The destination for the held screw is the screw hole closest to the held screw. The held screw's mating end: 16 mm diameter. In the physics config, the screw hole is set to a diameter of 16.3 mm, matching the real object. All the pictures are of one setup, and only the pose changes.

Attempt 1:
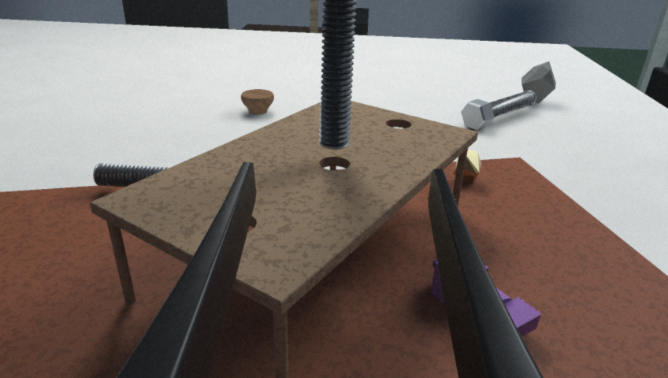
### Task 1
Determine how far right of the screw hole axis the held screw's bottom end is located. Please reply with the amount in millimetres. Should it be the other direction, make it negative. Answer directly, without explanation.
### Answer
-1
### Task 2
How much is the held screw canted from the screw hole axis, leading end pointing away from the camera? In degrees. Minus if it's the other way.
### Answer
0
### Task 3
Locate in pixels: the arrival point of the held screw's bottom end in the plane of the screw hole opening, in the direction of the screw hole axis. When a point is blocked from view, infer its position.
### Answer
(333, 161)

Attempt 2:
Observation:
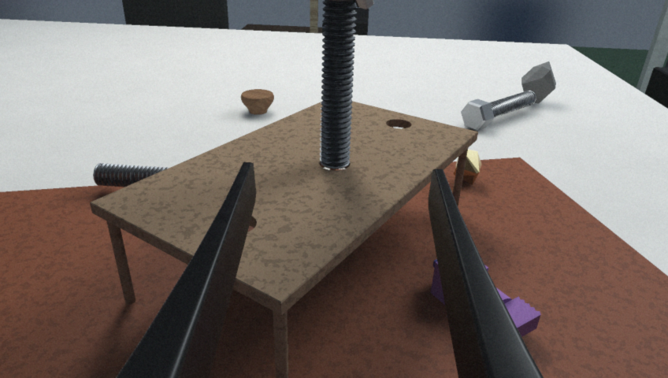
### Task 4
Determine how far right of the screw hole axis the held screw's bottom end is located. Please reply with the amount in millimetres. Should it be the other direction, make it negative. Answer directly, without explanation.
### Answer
0
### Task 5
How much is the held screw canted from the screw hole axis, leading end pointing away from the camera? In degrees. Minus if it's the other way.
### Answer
0
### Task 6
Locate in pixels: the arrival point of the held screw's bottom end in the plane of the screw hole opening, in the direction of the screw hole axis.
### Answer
(334, 163)

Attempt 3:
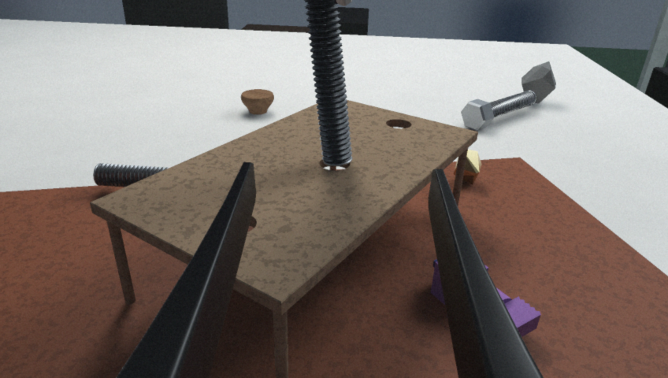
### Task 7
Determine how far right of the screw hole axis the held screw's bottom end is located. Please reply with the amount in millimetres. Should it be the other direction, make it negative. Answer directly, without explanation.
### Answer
+1
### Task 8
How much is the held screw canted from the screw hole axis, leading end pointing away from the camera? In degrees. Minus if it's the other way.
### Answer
-2
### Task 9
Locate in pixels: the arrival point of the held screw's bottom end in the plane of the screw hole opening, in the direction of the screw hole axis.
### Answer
(337, 164)

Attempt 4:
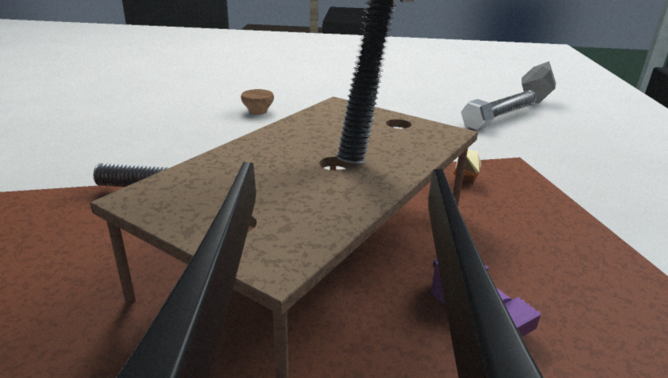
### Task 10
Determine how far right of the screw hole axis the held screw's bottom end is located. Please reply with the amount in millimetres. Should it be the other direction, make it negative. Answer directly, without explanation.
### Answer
+8
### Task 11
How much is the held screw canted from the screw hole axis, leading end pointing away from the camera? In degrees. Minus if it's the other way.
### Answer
-11
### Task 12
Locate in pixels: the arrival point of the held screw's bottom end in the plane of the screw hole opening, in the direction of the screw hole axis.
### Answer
(350, 163)

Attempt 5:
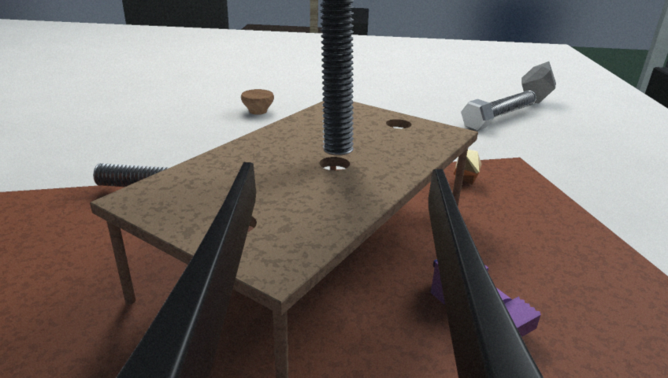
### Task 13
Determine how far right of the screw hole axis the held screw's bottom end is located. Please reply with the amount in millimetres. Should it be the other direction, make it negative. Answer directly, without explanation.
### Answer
+2
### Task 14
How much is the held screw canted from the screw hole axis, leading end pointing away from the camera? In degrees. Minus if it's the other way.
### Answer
-3
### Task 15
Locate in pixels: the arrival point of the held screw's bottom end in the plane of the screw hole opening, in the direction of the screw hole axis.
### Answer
(337, 163)

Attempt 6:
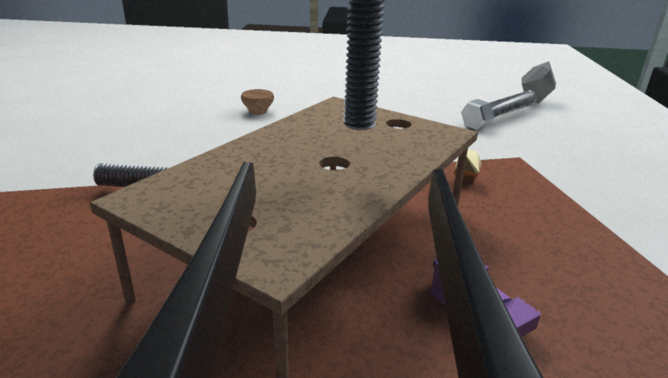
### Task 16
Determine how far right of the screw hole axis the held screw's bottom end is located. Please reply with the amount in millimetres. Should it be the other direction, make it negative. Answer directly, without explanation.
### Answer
+12
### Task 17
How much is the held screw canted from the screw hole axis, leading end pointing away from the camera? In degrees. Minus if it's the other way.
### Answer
0
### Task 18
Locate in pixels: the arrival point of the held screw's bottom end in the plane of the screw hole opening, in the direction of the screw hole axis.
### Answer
(356, 175)

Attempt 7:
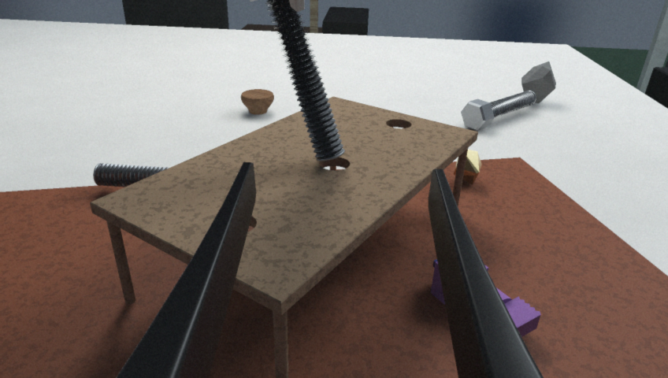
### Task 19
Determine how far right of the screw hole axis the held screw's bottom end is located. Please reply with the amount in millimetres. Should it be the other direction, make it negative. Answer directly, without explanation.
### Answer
-2
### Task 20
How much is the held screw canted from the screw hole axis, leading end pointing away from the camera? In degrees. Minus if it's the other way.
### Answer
-10
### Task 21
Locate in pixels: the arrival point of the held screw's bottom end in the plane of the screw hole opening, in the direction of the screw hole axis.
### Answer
(330, 164)

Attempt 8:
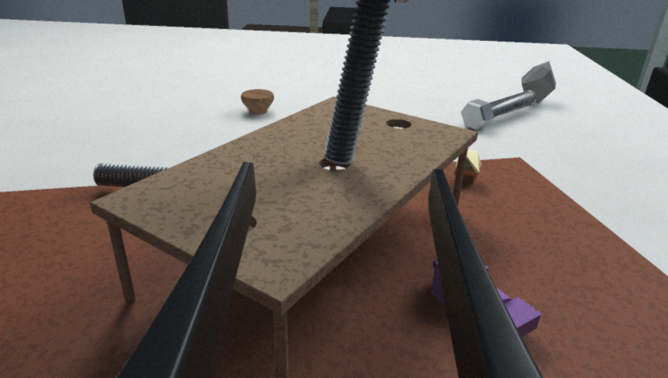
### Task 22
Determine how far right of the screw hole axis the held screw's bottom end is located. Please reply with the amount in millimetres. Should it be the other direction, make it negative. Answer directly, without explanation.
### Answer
+2
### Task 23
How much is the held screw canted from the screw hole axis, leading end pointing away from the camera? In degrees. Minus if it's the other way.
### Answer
-1
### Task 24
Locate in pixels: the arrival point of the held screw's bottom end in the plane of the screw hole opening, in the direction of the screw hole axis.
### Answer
(338, 163)
